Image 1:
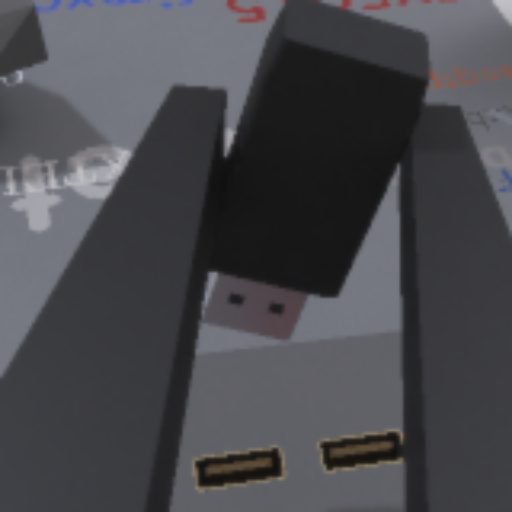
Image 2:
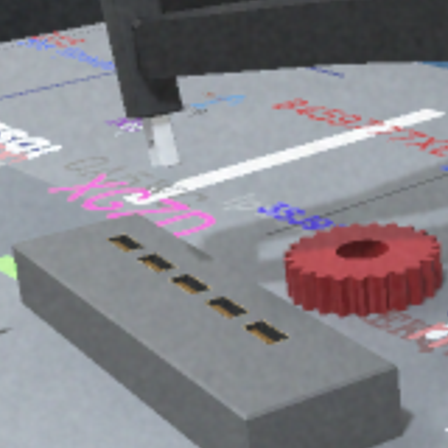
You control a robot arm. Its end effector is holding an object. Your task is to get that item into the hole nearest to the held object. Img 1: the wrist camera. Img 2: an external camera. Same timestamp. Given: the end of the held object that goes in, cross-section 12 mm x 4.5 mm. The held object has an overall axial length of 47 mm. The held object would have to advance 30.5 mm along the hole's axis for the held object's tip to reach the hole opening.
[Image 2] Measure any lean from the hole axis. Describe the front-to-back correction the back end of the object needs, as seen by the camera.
Leaning toward the camera

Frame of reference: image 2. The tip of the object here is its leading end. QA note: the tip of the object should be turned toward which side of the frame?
Left

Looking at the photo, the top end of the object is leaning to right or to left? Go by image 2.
left

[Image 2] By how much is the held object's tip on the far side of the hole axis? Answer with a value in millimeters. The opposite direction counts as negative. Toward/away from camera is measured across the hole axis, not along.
-0.1

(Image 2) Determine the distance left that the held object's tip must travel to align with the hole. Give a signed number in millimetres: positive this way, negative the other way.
-2.1

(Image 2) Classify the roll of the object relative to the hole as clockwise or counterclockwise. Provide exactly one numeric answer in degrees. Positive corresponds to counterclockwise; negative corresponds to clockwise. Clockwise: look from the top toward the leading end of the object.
-12
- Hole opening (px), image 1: (239, 468)
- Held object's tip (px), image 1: (246, 320)
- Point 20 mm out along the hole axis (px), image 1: (241, 383)
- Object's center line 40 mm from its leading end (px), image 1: (339, 83)
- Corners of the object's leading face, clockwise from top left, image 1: (203, 298), (290, 318), (288, 343), (199, 323)
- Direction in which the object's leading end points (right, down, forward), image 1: [-0.35, 0.76, 0.54]
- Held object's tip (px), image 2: (165, 165)
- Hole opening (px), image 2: (190, 284)
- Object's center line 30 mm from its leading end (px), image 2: (137, 38)
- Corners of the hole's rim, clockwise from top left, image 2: (169, 279), (187, 274), (211, 288), (192, 294)
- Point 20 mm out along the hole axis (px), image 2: (180, 206)
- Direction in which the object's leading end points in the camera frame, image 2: [0.18, 0.97, 0.18]
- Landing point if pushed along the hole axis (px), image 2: (181, 285)
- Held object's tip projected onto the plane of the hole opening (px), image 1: (243, 456)

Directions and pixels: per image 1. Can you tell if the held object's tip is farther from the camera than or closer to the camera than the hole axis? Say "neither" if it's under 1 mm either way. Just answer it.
Farther
